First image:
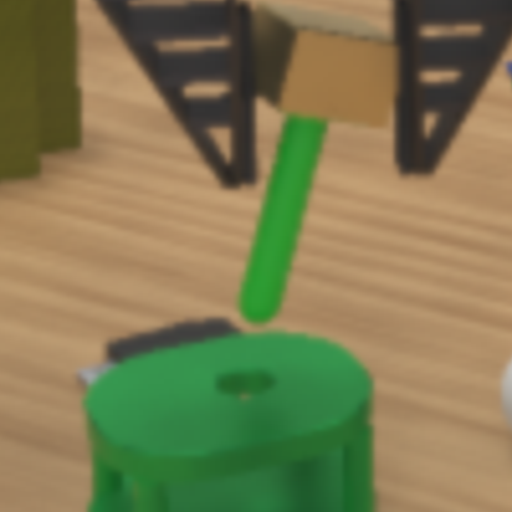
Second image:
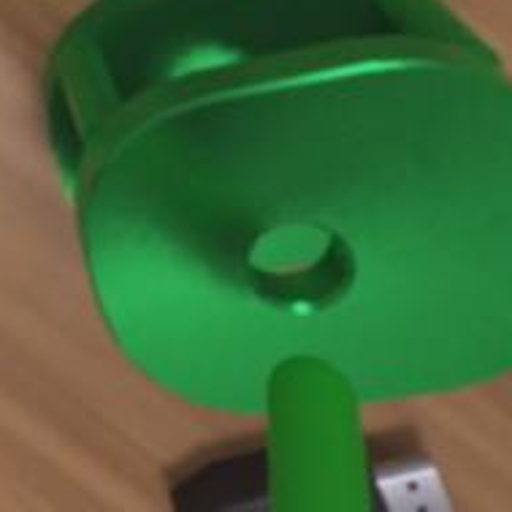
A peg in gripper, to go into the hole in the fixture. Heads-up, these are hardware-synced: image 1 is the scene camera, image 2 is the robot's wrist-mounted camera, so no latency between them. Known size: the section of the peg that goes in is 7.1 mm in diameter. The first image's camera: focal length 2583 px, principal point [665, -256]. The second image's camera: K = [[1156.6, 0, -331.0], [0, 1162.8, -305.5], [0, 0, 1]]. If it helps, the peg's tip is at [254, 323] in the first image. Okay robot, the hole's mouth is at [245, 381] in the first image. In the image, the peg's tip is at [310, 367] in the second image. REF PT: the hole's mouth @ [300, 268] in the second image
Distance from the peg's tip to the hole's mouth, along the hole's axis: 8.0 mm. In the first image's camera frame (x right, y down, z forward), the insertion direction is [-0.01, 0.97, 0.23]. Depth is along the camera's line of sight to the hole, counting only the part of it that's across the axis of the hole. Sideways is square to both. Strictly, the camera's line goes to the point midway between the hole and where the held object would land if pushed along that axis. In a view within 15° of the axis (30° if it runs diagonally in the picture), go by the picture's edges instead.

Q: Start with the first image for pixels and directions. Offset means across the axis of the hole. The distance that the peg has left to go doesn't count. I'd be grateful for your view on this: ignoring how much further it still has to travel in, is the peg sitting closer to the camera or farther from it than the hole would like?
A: farther
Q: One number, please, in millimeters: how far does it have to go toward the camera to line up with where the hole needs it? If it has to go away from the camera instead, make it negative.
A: +3.9 mm
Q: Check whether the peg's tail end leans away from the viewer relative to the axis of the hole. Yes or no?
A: yes
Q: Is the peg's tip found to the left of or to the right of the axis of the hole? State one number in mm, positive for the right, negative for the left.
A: +1.6
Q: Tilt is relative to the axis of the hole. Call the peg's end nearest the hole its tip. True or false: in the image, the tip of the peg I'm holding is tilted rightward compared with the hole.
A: False
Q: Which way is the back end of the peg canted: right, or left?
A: It's canted right.
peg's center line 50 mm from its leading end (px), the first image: [331, 22]
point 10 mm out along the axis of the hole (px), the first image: [243, 323]
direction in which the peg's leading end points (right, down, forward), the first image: [-0.25, 0.97, 0.01]
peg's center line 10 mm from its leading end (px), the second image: [317, 471]
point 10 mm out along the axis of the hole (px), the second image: [344, 349]
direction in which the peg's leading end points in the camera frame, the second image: [0.40, -0.38, 0.83]
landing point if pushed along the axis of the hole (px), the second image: [277, 301]
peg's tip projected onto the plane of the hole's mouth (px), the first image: [255, 369]
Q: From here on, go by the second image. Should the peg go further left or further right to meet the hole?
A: right
